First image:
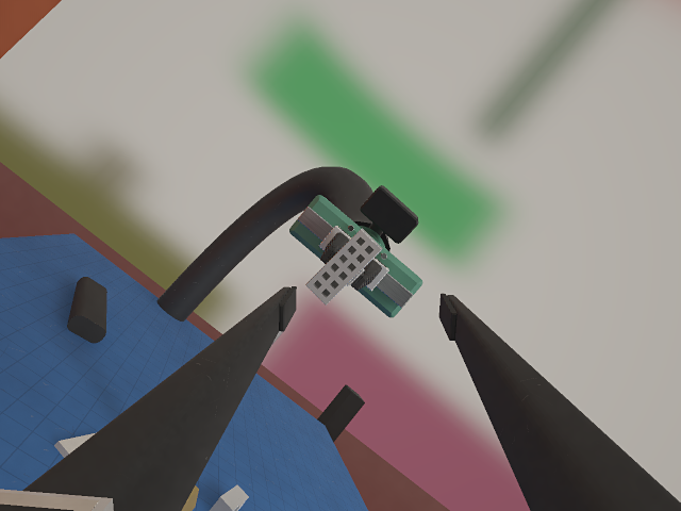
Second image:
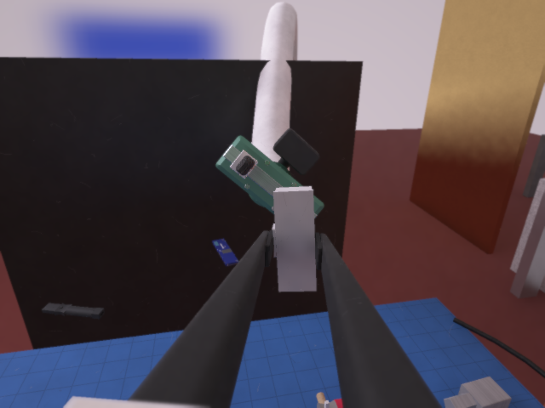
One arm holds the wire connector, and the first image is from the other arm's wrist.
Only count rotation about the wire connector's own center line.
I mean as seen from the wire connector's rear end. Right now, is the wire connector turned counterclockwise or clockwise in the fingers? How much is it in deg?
4.8 deg counterclockwise

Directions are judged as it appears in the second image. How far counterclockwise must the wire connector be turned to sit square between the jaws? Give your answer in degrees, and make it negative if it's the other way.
-4.8

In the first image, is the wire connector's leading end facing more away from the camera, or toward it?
Toward

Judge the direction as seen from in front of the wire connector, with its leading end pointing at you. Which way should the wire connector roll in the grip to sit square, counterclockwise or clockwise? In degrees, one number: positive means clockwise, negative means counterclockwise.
-4.8

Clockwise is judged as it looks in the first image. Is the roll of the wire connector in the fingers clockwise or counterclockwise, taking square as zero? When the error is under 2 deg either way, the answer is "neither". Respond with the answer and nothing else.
Clockwise
